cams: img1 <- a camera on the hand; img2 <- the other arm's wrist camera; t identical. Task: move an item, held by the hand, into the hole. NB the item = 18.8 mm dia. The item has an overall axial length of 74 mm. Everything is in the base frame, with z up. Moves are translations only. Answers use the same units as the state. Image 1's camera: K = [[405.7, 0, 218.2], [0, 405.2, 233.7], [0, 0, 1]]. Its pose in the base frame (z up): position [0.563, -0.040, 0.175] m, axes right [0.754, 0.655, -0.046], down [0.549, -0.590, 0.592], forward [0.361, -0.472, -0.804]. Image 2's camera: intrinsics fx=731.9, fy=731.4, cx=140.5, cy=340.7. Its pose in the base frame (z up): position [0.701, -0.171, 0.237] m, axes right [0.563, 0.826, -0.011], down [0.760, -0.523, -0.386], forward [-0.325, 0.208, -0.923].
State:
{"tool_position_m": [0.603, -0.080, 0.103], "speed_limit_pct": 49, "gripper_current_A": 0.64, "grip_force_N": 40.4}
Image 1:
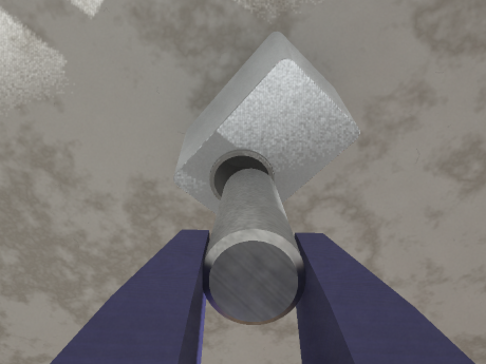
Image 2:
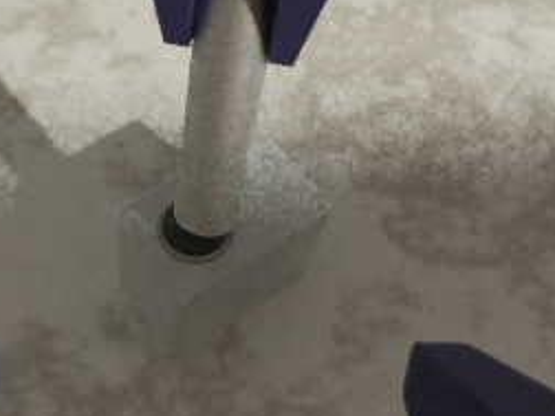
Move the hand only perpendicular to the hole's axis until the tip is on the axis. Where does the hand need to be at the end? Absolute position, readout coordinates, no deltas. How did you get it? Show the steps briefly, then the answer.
Now at [0.603, -0.080, 0.103]
Move by [-0.003, -0.001, 0.000]
x: 0.603 - 0.003 = 0.600
y: -0.080 - 0.001 = -0.081
z: 0.103 + 0.000 = 0.103
Answer: [0.600, -0.081, 0.103]
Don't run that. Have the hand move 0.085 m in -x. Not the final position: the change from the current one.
[-0.085, 0.000, 0.000]
